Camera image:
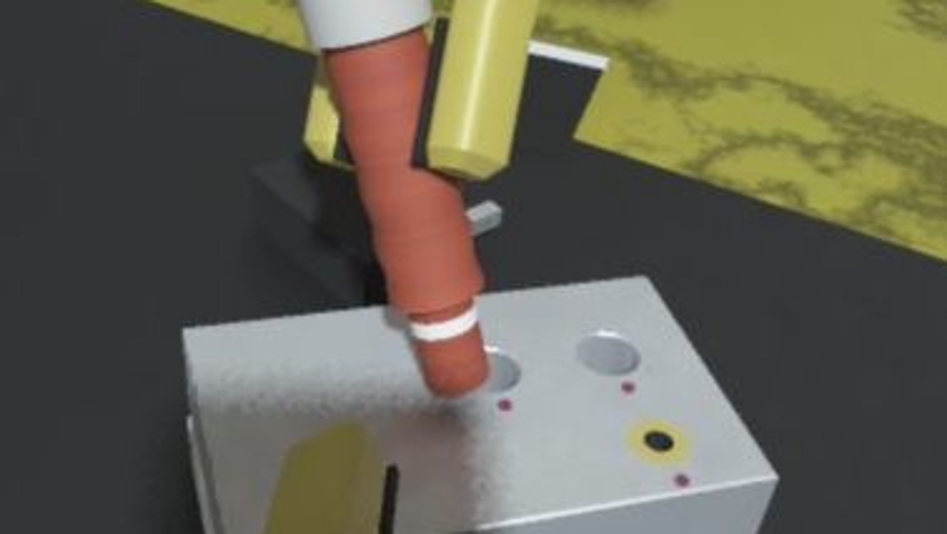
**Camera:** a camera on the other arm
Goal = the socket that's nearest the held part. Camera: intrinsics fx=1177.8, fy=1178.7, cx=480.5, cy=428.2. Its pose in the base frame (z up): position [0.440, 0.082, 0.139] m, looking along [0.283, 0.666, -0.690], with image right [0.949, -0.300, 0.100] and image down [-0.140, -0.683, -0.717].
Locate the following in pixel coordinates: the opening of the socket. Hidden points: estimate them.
[488, 369]
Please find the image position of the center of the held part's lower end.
[459, 380]
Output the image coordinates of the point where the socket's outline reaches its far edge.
[490, 348]
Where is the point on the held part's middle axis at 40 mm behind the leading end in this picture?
[387, 94]
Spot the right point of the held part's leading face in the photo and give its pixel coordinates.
[489, 375]
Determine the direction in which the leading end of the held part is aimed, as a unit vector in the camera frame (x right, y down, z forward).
[0.21, 0.85, 0.49]
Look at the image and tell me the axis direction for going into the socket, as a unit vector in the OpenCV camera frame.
[-0.10, 0.72, 0.69]
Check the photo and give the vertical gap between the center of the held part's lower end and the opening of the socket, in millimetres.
2 mm
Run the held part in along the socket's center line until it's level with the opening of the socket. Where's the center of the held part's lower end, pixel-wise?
[457, 389]
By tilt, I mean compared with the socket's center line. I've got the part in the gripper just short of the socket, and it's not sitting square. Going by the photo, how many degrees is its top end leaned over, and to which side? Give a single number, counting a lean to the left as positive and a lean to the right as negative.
19°
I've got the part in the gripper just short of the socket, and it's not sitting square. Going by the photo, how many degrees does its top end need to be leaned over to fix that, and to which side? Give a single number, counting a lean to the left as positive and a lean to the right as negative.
-19°
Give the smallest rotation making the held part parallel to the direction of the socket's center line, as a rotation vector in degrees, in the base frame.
[18, 13, 0]
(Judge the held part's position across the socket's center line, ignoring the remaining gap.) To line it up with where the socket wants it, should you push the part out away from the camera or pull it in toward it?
Push out
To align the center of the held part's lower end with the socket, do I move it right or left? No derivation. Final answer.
Right
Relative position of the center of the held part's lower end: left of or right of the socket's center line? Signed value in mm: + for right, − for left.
-4
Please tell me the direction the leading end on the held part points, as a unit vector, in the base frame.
[0.22, -0.31, -0.92]
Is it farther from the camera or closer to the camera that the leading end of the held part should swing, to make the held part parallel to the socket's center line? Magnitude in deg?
Farther, 13 deg
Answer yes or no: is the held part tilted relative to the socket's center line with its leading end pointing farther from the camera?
No
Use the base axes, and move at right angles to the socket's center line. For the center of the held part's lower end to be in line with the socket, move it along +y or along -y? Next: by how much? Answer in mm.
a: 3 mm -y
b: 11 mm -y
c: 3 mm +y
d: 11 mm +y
c
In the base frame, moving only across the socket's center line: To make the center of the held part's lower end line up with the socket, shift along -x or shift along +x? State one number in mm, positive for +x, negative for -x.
5
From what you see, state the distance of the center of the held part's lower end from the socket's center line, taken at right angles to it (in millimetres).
6 mm
